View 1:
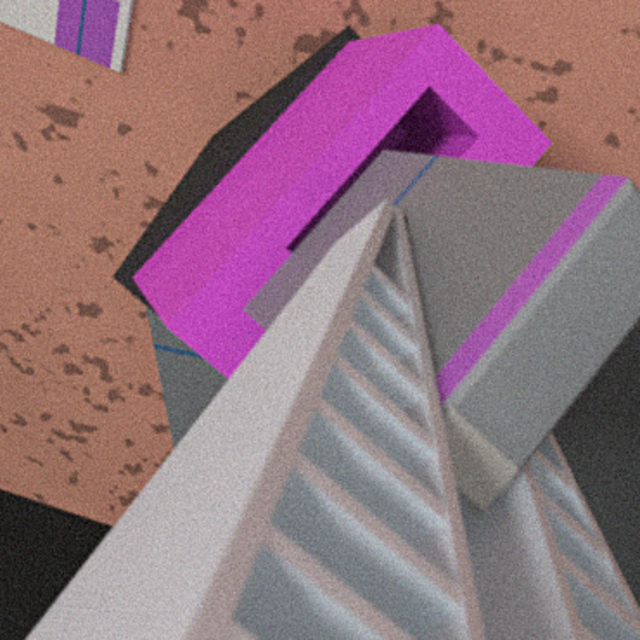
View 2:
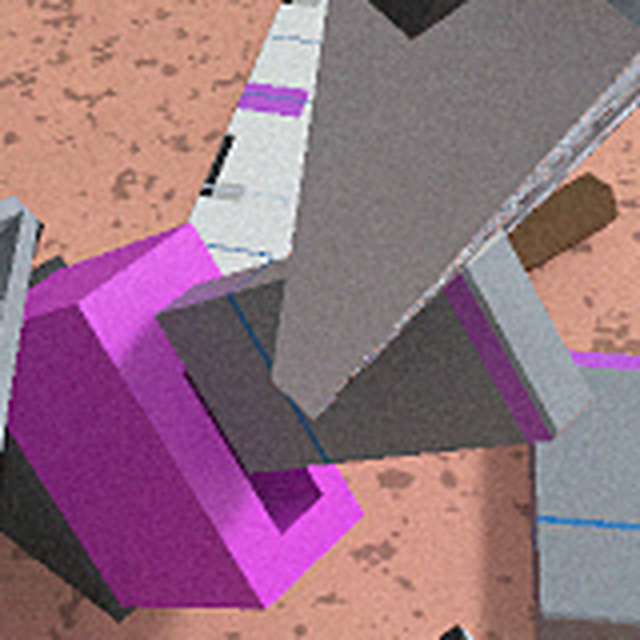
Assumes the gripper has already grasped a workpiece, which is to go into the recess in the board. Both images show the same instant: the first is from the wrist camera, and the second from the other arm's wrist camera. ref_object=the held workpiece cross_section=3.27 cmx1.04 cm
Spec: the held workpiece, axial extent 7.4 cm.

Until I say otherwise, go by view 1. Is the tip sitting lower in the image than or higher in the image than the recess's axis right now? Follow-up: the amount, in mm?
11 mm lower

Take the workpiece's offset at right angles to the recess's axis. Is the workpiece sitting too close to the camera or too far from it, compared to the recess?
Too close

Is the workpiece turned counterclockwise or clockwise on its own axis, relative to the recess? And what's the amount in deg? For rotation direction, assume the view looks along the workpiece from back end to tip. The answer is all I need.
0°

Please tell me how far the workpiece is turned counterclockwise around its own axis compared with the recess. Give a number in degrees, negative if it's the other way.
0

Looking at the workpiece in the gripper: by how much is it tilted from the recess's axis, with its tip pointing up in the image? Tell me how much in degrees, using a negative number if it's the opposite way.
0
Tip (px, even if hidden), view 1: [336, 249]
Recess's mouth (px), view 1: [385, 190]
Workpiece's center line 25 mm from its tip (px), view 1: [388, 271]
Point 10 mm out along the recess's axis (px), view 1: [406, 195]
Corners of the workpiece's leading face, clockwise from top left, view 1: [382, 156], [420, 194], [290, 344], [248, 307]
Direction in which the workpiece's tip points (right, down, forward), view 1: [-0.35, -0.05, 0.94]
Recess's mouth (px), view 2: [254, 435]
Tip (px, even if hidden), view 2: [219, 379]
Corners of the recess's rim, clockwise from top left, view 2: [182, 372], [228, 335], [323, 495], [280, 535]
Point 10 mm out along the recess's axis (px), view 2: [287, 430]
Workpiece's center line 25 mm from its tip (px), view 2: [304, 362]
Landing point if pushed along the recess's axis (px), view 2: [219, 379]
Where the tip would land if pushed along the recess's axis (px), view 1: [336, 249]
